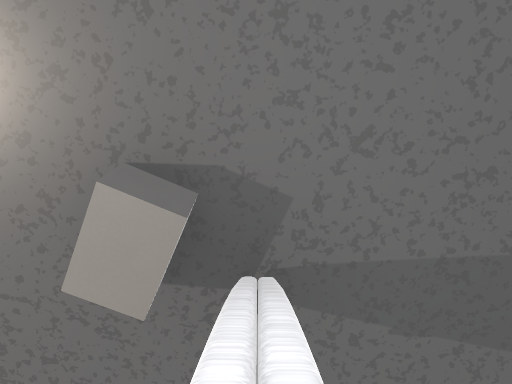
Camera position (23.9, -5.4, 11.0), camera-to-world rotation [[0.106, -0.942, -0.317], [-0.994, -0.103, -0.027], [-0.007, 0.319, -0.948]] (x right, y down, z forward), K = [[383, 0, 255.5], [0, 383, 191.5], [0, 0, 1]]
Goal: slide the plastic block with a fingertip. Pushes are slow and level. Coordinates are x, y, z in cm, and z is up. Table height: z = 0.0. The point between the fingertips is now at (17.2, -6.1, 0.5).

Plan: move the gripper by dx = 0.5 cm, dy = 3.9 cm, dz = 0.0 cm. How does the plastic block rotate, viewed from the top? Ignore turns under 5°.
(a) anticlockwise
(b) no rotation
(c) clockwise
c

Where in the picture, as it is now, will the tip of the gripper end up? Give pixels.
(135, 264)

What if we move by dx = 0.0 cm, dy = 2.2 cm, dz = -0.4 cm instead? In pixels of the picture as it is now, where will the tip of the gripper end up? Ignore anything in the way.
(190, 278)

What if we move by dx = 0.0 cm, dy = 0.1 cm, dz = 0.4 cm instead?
(254, 298)

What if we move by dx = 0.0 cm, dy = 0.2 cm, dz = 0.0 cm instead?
(252, 290)
